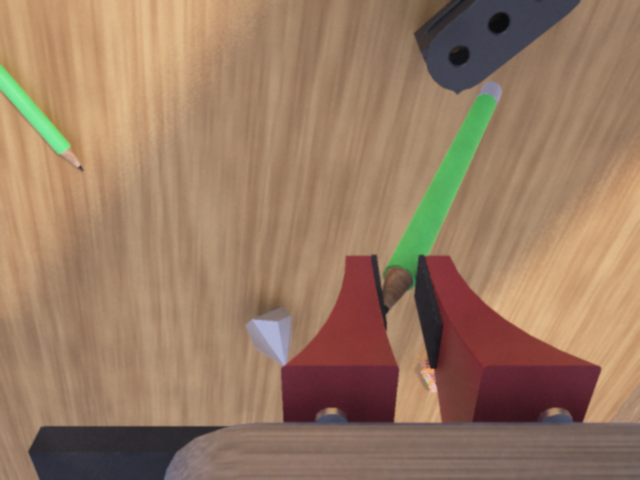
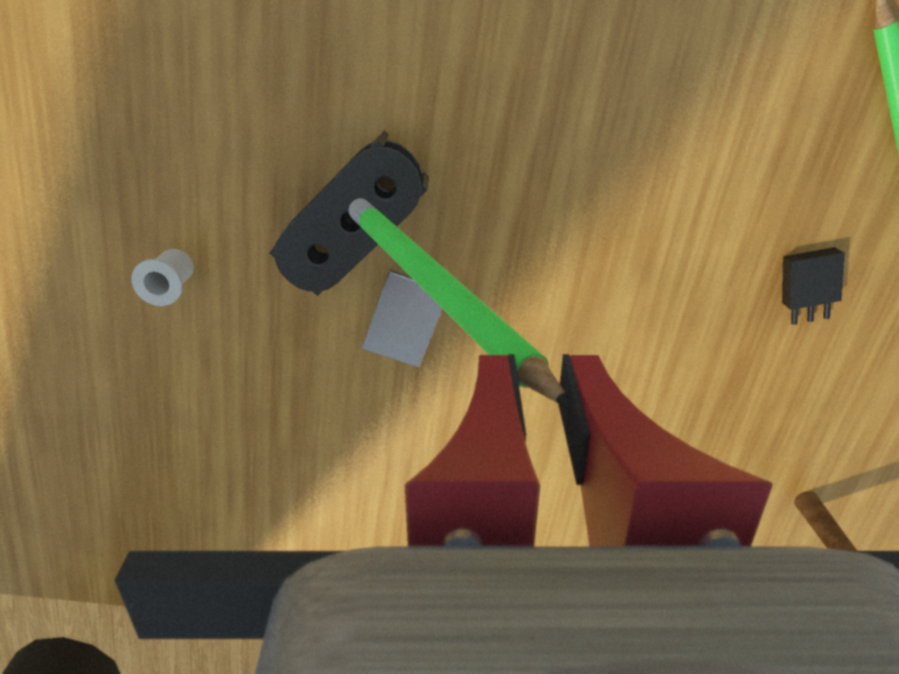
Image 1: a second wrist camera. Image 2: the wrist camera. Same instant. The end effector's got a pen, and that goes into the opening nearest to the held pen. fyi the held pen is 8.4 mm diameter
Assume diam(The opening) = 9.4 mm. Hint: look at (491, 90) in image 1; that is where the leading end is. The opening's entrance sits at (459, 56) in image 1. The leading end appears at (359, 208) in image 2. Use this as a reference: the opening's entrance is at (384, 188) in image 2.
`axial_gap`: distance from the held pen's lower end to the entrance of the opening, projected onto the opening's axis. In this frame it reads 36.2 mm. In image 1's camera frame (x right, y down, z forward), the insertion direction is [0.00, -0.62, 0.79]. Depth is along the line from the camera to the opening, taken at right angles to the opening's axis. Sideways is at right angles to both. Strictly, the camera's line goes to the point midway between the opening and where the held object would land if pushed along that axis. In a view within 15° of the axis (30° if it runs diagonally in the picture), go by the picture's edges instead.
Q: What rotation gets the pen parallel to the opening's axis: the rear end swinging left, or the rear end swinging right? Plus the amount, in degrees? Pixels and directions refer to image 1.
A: right, 18 degrees
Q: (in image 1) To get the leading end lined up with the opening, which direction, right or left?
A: left
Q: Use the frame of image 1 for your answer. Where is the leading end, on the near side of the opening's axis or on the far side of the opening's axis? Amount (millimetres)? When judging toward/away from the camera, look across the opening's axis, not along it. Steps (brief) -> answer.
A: Image 1: leading end at (491, 90), opening at (459, 56)
Image 2: leading end at (359, 208), opening at (384, 188)
Let g be the gap along the axis, d the offset away from image 1's camera, and s the offset to the right in image 1
s ≈ 4.9 mm
In image 1 it looks 18.8 mm out along the axis: 0.41 g + 0.91 d - 0.02 s = 18.8
In image 2 it looks 10.5 mm out along the axis: 0.25 g - 0.54 d + 0.8 s = 10.5
Solving: g = 36.1 mm, d = 4.5 mm
Answer: far side, 4.5 mm
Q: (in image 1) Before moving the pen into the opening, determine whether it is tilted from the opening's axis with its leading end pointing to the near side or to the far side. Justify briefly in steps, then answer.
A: Leading end at (491, 90)
50 mm back along its center line: (466, 141)
If it were straight, that would be at (524, 149)
The difference has a component of 28.8 px to the near side
At about 2.4 px/mm, that's 28.8 / 2.4 = 12.0 mm
Its rear end leans asin(12.0 / 50) = 14° that way, so its leading end points to the far side
Answer: far side
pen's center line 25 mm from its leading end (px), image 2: (379, 228)
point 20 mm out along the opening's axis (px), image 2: (380, 200)
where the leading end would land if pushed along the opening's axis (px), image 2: (369, 186)
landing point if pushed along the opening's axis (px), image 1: (473, 58)
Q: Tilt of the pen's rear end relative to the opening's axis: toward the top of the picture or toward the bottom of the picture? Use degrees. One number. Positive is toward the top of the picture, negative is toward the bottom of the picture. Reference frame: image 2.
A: -1
